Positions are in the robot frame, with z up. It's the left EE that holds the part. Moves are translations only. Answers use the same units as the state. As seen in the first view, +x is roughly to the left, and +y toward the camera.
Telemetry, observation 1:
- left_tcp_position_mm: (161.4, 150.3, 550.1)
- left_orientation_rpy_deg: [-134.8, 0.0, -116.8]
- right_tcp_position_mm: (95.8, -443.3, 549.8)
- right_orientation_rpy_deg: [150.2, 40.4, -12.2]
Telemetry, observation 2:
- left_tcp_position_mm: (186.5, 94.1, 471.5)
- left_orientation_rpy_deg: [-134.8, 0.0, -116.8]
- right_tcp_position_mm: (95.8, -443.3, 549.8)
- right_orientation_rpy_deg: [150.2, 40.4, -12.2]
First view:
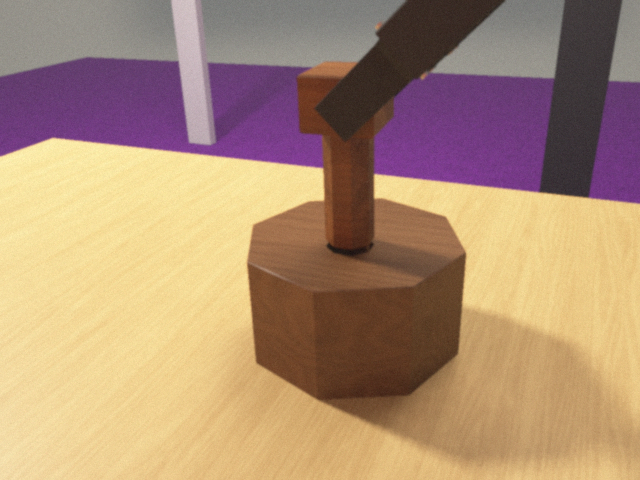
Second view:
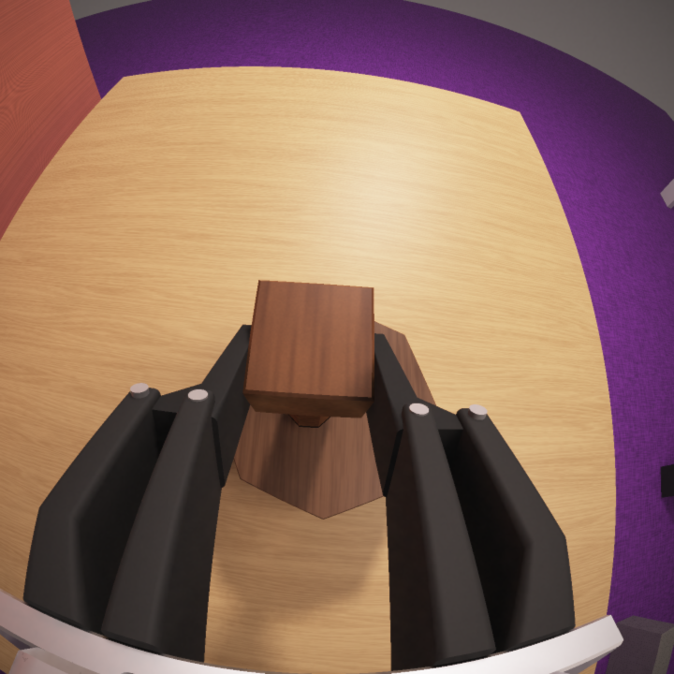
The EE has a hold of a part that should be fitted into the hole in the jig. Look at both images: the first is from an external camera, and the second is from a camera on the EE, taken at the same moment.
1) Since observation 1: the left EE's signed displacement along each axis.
(25.1, -56.2, -78.6)
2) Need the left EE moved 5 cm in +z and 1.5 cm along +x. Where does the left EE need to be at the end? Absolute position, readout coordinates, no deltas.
(201.5, 94.1, 521.5)
